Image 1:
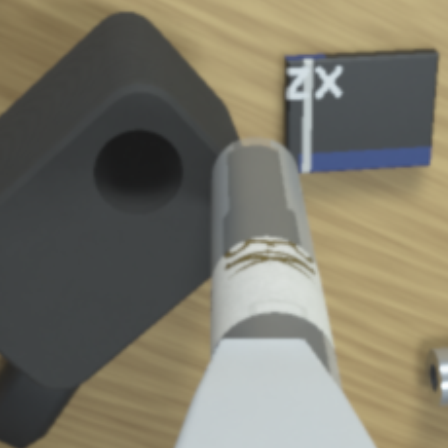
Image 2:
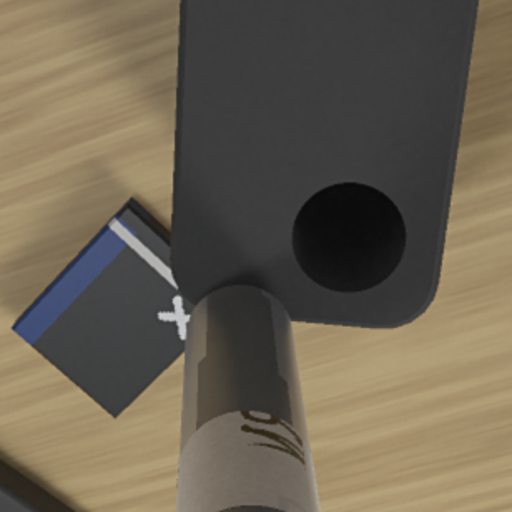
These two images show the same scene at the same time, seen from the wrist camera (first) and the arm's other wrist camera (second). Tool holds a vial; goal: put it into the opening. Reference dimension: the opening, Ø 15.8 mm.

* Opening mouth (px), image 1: x=138, y=172
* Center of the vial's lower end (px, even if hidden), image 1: x=254, y=177
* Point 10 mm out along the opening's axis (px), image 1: x=141, y=194
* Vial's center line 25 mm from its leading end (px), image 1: x=259, y=228
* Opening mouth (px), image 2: x=348, y=238
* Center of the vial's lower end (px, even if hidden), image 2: x=239, y=334
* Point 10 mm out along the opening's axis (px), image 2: x=346, y=262
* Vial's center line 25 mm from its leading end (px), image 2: x=242, y=398
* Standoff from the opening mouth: 0.20 cm
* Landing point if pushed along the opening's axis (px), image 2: x=240, y=329
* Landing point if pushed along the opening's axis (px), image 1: x=253, y=173
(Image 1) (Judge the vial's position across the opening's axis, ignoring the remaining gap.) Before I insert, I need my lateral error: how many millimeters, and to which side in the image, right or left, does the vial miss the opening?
19.6 mm, right
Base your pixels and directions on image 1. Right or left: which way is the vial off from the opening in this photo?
It's off to the right.
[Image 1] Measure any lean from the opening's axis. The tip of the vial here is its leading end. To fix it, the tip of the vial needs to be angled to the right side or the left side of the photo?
It needs to be angled to the left side.
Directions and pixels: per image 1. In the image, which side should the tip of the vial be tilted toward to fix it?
Left
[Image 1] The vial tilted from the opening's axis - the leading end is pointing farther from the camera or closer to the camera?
Farther
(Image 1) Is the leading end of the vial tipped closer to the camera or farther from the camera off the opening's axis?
Farther
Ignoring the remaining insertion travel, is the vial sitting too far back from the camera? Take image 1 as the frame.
Yes.
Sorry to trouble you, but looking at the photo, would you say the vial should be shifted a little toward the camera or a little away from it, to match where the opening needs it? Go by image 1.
toward
